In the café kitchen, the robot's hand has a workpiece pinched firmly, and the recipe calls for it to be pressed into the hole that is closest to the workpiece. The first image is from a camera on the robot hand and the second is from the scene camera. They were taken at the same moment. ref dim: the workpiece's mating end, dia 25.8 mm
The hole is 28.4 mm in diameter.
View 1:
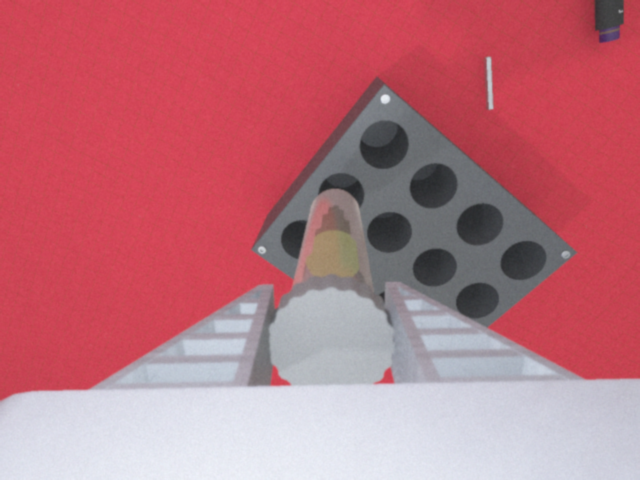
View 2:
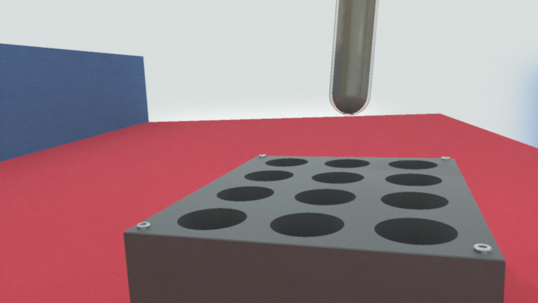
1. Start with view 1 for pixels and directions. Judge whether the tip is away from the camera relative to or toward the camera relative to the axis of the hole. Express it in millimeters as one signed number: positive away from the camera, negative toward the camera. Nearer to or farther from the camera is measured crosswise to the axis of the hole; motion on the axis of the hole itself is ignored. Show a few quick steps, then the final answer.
View 1: tip at [335, 207], hole at [341, 195]
View 2: tip at [348, 115], hole at [346, 163]
Let g be the gap along the axis, d the offset away from view 1's camera, and s the offset to the right in view 1
s ≈ -3.2 mm
In view 1 it looks 6.7 mm out along the axis: 0.32 g + 0.95 d + 0.02 s = 6.7
In view 2 it looks 30.2 mm out along the axis: 0.98 g - 0.09 d - 0.17 s = 30.2
Solving: g = 30.0 mm, d = -3.0 mm
Final answer: -3.0

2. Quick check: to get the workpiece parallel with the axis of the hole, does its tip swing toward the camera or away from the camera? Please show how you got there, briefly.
If it were straight, the workpiece would be seen about 20° from end-on
It's seen about 15° from end-on
Its back end leans 20 - 15 = 5° toward the camera, so its tip points away from the camera
Final answer: Toward

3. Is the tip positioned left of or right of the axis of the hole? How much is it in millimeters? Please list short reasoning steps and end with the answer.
Tip at [335, 207], hole at [341, 195]
Gap along the axis ≈ 29.9 mm
Pushed straight in, it lands at [336, 190]
Its miss has a component of 5.2 px left
Scale that way ≈ 1.64 px/mm
Offset = 5.2 / 1.64 = 3.2 mm
Final answer: Left, 3.2 mm
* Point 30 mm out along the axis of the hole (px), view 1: [340, 212]
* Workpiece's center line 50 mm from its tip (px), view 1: [334, 236]
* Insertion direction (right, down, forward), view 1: [0.06, -0.42, 0.91]
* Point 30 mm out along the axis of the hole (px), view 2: [346, 115]
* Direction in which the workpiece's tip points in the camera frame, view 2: [-0.05, 0.99, 0.15]
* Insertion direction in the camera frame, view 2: [0.04, 0.99, 0.17]
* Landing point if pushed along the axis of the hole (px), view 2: [348, 162]

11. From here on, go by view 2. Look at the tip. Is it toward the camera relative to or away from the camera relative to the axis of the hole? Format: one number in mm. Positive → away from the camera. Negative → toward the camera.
4.2
